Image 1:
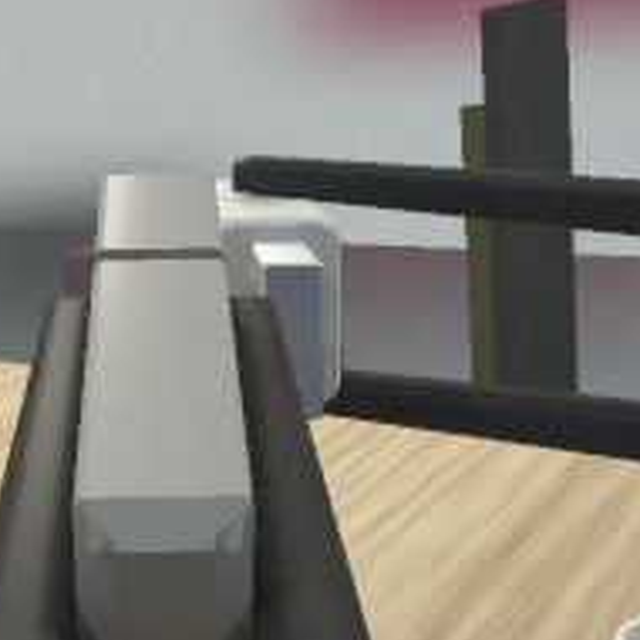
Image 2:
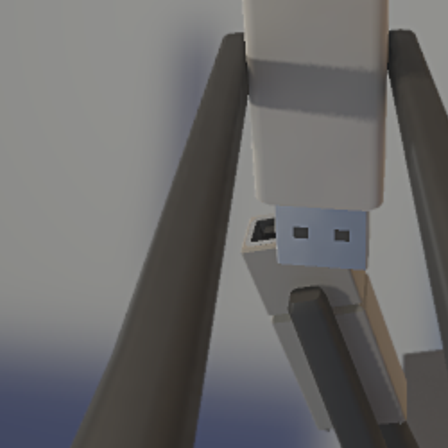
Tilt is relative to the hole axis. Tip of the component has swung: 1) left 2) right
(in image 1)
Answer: 2
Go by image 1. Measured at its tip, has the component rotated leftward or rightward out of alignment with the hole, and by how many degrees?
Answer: Rightward, 2°
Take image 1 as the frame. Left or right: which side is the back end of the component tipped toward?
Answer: Left
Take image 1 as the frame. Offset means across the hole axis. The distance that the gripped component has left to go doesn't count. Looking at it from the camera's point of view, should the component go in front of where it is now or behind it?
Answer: front
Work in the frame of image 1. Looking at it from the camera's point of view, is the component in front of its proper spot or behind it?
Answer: behind
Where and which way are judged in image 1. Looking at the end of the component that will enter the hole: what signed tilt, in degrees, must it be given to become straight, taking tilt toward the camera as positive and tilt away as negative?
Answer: -16°
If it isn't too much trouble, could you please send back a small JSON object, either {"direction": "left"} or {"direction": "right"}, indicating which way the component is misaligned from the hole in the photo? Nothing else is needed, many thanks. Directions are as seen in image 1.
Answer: {"direction": "right"}
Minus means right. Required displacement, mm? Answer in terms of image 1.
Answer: 9.0 mm
